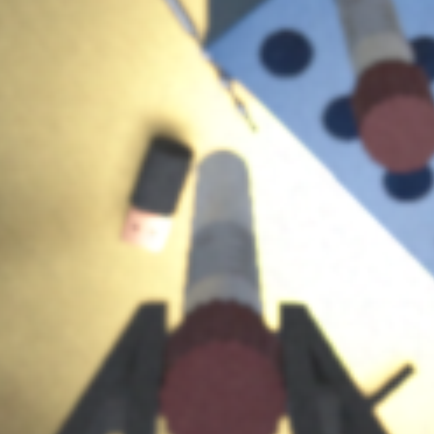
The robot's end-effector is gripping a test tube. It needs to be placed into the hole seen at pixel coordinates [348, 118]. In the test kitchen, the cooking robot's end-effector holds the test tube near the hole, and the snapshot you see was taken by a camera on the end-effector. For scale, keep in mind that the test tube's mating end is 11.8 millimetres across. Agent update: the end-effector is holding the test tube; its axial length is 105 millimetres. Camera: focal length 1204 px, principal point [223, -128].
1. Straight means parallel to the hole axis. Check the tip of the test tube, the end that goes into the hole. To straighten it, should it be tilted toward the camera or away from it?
Toward the camera
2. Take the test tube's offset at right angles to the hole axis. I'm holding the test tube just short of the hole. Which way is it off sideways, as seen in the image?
Left.
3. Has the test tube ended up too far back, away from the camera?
No
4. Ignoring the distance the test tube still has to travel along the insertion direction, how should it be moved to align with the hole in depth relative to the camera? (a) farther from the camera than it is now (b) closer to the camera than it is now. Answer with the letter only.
a
